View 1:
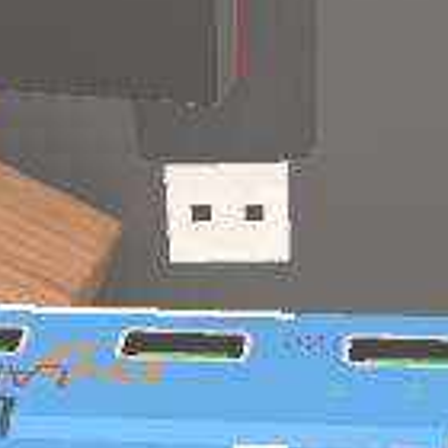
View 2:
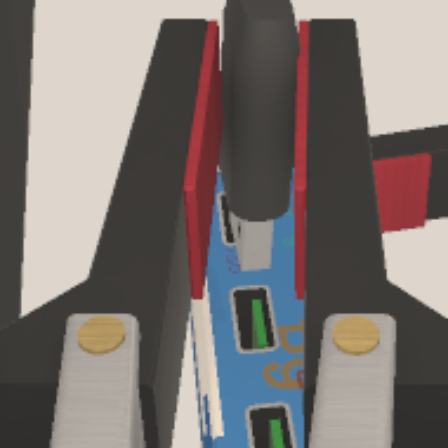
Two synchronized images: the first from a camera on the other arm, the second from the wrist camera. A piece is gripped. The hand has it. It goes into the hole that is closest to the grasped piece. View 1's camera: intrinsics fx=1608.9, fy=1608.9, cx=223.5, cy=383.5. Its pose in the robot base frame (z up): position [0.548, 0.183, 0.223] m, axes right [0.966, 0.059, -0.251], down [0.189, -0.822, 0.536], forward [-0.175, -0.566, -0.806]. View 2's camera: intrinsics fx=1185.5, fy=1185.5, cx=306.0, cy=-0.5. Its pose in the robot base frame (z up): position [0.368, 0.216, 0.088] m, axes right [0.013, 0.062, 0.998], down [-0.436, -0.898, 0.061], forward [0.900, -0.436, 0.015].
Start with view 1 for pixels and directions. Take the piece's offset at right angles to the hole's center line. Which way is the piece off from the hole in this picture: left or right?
right
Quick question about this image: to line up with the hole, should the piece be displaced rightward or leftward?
It should be displaced leftward.
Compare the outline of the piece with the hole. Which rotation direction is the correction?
Clockwise
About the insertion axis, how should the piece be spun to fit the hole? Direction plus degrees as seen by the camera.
CW 3°
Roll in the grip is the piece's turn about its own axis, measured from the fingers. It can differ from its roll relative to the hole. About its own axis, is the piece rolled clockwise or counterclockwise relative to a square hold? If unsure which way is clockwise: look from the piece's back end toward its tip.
Counterclockwise
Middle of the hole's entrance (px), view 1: (183,345)
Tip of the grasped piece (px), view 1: (230,252)
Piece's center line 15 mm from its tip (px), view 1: (225,116)
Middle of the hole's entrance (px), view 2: (253,318)
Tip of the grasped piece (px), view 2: (249,243)
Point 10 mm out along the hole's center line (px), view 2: (253,271)
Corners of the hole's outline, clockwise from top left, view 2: (233,290), (265,287), (275,347), (241,351)
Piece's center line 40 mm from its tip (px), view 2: (261,27)
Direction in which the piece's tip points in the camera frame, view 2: [-0.07, 0.85, 0.52]
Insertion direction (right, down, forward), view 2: [-0.01, 0.86, 0.52]
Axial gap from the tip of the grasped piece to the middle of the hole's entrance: 11.0 mm
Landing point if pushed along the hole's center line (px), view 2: (250,295)
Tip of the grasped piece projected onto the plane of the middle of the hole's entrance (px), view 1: (231,346)
